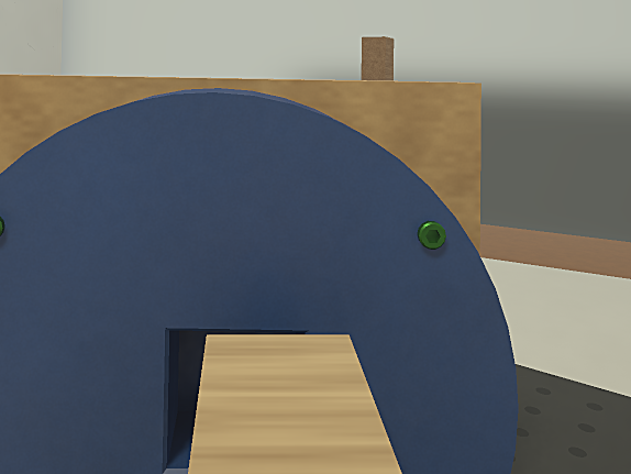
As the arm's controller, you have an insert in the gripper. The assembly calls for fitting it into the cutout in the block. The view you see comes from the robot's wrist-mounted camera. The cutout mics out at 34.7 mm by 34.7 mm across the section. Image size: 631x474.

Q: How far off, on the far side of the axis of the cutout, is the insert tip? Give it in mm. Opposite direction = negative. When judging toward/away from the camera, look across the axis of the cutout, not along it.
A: -7.5

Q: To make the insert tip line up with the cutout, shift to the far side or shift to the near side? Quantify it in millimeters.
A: 7.5 mm to the far side

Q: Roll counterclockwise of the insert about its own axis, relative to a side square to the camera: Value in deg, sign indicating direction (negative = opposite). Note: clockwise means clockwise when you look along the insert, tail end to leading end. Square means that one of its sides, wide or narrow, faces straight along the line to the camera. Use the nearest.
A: -6

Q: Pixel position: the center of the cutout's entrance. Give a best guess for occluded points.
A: (236, 402)

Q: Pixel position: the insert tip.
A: (277, 406)

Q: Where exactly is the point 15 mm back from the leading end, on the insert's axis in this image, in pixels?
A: (281, 448)

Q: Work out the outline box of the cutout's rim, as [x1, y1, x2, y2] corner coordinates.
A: [166, 332, 305, 473]

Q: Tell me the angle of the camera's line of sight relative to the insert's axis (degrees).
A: 29

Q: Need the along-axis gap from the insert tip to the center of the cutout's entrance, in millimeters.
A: 16.5

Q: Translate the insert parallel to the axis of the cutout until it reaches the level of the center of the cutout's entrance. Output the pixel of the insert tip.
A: (274, 371)

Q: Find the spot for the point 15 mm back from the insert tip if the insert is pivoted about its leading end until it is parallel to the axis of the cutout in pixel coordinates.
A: (281, 447)

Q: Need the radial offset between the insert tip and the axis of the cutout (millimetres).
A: 12.4
